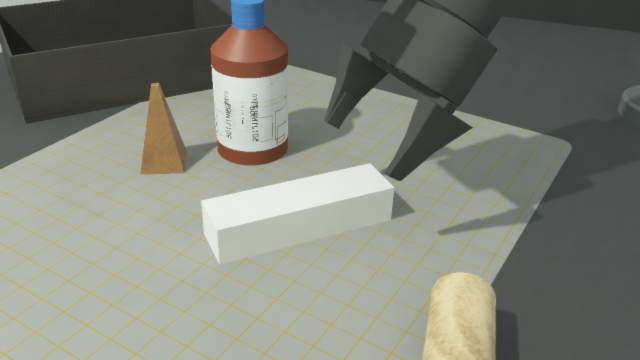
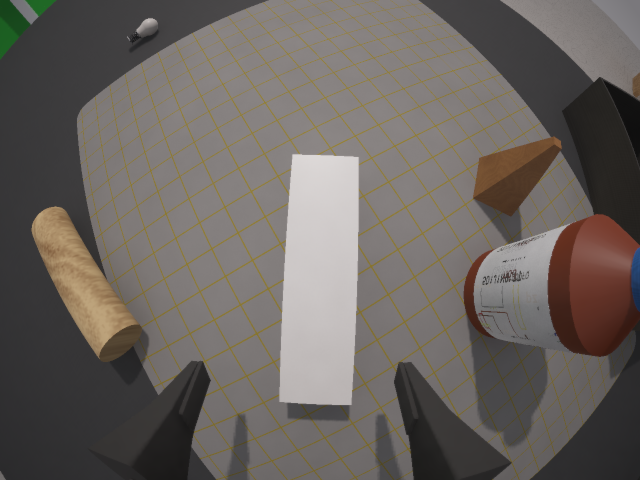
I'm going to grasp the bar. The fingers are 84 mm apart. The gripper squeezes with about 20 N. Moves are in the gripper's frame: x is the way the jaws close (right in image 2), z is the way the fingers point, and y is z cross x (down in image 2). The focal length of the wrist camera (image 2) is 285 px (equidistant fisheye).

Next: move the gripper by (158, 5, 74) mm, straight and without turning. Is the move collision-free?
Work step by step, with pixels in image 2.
Path of the gripper's tip: (299, 376) to (514, 278)
Height above the table: 65 mm to 2 mm
After 70 mm, a finger hits the bottle at (517, 322).
Answer: No.

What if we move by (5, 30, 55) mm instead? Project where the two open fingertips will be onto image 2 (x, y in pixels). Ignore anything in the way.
(250, 337) and (379, 336)

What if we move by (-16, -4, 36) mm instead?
(199, 313) and (353, 315)
